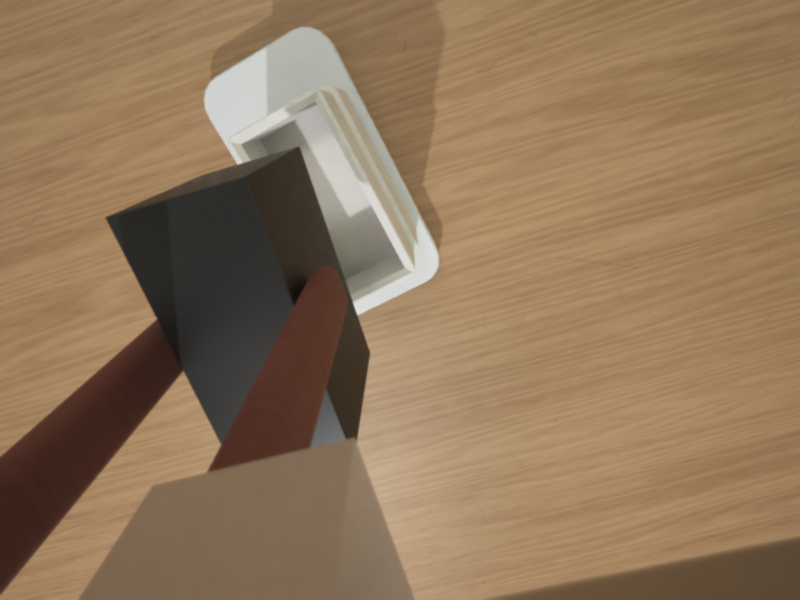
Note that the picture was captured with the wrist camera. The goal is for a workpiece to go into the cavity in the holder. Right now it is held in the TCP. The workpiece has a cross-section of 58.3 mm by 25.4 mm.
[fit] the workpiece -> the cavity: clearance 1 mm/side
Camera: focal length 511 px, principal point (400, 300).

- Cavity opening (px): (325, 209)
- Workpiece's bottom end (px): (292, 269)
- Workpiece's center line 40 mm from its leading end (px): (248, 339)
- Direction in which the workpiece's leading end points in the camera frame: [0.02, -0.39, 0.92]

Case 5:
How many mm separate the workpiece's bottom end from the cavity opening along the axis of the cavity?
Unclear when looking along the axis: roughly 26 to 44 mm. A side view would settle it.
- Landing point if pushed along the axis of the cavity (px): (314, 235)
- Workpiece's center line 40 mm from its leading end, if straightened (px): (251, 332)

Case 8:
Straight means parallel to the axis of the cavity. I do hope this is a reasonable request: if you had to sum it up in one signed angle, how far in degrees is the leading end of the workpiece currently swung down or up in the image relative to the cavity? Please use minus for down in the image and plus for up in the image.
+2°

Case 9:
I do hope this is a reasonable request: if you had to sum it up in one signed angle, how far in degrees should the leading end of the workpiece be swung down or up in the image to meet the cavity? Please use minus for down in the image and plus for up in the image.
-2°

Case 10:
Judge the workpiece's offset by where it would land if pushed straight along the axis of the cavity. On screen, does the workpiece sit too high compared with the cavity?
No

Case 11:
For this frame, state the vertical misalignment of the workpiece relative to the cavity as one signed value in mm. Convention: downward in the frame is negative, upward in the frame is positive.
-8.6 mm

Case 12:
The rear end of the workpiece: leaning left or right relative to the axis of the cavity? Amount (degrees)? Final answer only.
Left, 1 degree

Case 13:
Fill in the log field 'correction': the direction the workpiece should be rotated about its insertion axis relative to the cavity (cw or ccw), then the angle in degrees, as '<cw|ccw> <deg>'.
ccw 12
